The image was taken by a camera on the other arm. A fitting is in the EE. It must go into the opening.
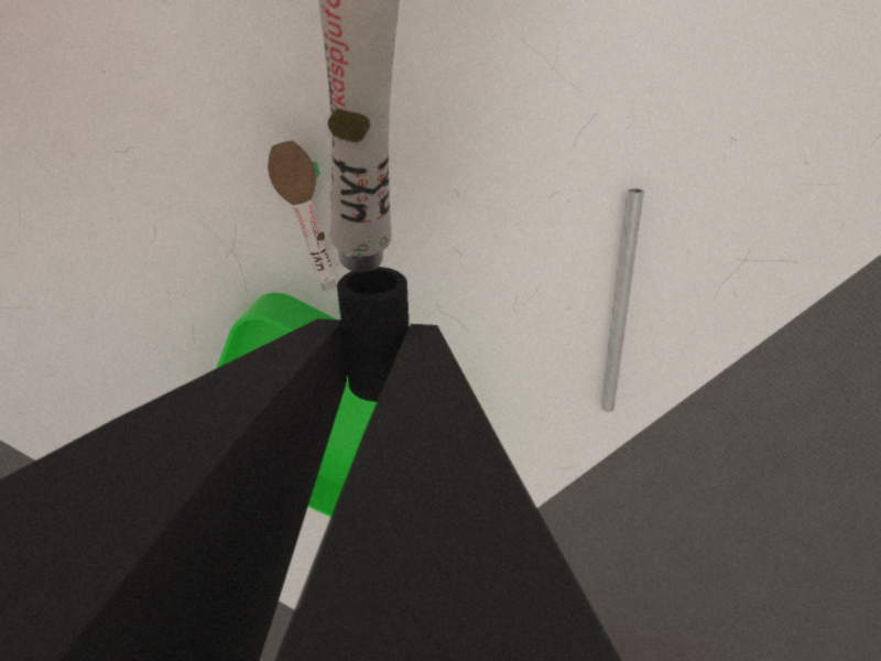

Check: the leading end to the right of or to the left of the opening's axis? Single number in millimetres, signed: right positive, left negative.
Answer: -2
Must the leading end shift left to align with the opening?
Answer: no
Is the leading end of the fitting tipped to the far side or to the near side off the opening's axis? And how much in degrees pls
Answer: far side, 19°
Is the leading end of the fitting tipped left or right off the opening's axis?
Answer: left
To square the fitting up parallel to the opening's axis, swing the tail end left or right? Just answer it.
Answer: left
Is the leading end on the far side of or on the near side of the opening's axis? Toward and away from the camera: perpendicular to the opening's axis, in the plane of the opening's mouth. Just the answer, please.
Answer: far side
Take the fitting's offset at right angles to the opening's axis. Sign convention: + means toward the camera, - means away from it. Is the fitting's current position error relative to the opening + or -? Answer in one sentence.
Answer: The error is -.
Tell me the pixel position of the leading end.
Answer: [361, 257]
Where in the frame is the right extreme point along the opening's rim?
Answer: [397, 279]
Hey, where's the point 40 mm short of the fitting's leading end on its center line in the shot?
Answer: [359, 41]
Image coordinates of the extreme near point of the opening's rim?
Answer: [373, 294]
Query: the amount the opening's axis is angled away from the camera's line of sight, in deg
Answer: 62°
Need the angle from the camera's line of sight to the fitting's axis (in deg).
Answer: 45°
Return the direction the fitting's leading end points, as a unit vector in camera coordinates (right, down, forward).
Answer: [-0.10, 0.62, 0.78]
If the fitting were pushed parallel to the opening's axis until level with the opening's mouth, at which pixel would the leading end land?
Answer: [362, 274]
